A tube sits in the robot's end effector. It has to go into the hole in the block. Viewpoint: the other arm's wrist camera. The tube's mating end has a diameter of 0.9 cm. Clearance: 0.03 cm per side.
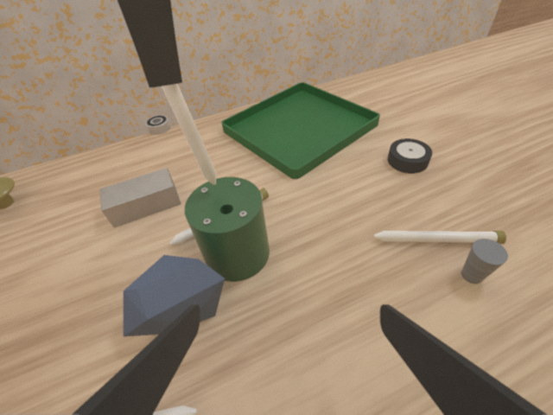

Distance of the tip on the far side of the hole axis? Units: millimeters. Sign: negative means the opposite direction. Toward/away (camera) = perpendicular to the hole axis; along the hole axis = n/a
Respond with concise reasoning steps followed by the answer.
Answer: Tip at [214, 184], hole at [226, 209]
Gap along the axis ≈ 7.7 mm
Pushed straight in, it lands at [216, 191]
Its miss has a component of 19.5 px away from the camera
Scale that way ≈ 0.95 px/mm
Offset = 19.5 / 0.95 = 20.5 mm
Answer: 20.5
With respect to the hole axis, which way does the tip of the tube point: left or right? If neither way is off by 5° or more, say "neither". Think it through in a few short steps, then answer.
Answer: Tip at [214, 184]
50 mm back along its center line: [185, 121]
If it were straight, that would be at [196, 123]
The difference has a component of 9.8 px left
At about 1.64 px/mm, that's 9.8 / 1.64 = 6.0 mm
Its back end leans asin(6.0 / 50) = 7° that way, so its tip points right
Answer: Right
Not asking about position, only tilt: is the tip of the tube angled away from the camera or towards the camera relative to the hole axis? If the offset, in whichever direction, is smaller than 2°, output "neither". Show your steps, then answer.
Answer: If it were straight, the tube would be seen about 50° from end-on
It's seen about 59° from end-on
Its back end leans 59 - 50 = 9° away from the camera, so its tip points towards the camera
Answer: Towards
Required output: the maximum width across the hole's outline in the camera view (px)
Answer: 14
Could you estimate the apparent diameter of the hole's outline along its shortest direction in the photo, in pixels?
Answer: 10
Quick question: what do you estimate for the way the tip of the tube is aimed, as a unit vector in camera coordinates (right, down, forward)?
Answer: [0.23, 0.74, 0.63]
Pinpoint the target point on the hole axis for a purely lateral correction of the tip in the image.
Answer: [224, 201]
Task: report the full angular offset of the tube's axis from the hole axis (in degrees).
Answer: 11
